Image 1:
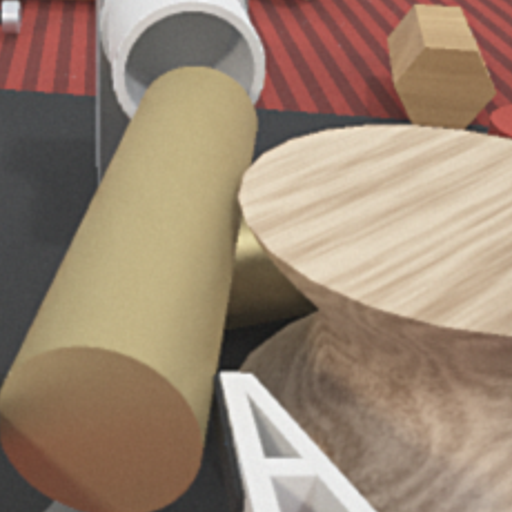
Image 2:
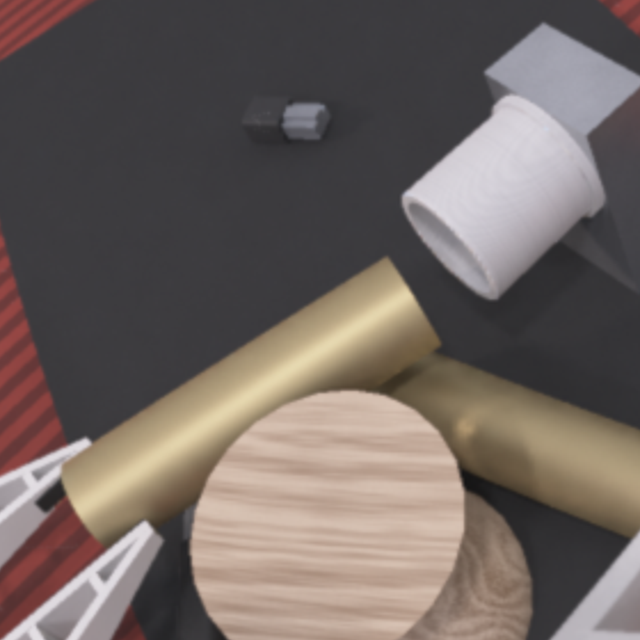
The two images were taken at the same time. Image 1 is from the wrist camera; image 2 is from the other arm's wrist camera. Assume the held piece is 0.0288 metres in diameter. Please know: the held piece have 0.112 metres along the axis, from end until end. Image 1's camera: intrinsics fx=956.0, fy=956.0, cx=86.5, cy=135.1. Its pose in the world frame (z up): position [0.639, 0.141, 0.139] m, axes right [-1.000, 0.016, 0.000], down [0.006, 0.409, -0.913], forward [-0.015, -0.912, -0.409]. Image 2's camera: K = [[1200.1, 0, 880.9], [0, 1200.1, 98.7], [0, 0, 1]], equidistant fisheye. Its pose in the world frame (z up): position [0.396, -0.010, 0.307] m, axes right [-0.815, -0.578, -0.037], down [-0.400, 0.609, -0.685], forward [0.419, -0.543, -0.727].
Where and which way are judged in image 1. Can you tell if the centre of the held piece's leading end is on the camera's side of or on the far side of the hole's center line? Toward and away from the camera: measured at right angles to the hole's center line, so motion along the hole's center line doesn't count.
far side
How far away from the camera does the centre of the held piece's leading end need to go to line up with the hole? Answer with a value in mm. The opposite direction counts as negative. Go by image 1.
-6.0
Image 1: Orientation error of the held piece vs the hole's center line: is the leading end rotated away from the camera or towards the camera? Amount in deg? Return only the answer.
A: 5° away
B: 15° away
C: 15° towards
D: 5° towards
A
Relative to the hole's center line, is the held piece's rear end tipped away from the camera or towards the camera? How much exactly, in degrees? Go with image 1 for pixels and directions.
towards, 5°
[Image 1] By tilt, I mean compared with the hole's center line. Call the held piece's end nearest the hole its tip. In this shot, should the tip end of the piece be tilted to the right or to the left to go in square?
It should be tilted to the left.
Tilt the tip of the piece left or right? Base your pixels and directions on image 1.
Left
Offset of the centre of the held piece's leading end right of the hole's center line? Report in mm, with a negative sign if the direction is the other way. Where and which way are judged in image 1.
-1.9
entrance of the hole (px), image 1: [189, 73]
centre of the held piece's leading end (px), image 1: [196, 122]
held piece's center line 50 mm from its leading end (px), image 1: [165, 220]
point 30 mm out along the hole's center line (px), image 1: [204, 120]
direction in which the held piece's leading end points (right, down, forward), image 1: [0.22, -0.39, 0.89]
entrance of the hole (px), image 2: [448, 248]
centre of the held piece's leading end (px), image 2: [414, 301]
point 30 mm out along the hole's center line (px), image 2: [371, 320]
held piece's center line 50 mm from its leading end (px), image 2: [266, 394]
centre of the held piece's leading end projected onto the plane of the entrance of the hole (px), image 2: [455, 261]
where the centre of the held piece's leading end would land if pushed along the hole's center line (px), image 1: [188, 97]
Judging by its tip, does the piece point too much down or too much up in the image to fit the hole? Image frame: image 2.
down
